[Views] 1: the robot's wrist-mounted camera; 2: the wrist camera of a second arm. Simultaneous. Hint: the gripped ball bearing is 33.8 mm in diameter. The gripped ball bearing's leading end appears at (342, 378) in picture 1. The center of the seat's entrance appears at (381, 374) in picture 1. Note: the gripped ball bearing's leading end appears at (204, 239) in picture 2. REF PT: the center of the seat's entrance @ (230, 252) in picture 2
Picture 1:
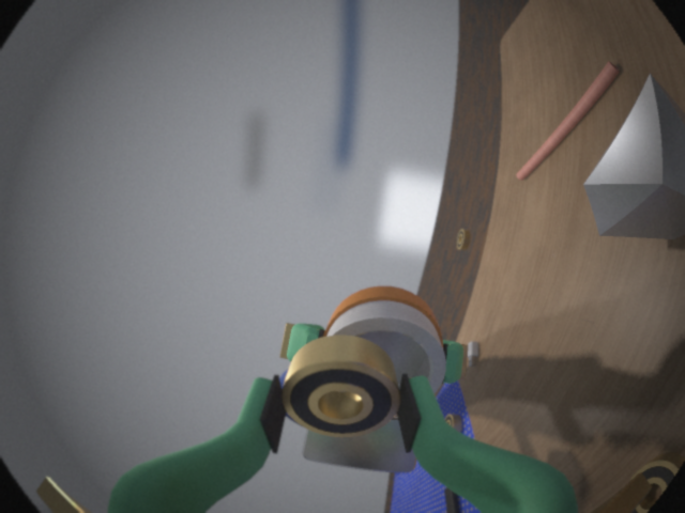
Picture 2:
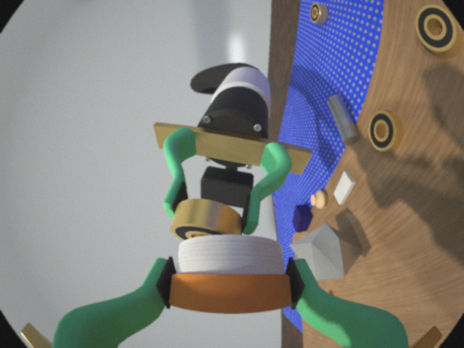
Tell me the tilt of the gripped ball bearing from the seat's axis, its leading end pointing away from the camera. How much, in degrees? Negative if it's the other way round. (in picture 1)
-1

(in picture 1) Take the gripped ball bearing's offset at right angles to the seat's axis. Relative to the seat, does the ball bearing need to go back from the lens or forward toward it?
Back from the lens, 1.8 mm.
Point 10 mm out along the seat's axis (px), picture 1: (380, 393)
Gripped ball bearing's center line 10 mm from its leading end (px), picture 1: (340, 400)
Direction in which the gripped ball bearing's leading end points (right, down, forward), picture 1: [0.03, -0.23, 0.97]
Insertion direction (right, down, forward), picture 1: [0.16, -0.21, 0.97]
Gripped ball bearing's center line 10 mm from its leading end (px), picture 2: (208, 220)
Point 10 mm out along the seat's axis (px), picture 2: (230, 232)
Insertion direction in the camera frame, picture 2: [0.00, 0.73, -0.68]
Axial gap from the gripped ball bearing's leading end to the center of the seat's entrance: 6.8 mm
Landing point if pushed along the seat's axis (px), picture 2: (203, 252)
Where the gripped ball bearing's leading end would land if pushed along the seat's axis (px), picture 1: (345, 365)

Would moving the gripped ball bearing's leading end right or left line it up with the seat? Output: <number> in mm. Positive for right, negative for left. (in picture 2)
12.4

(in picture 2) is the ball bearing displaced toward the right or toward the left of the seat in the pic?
toward the left
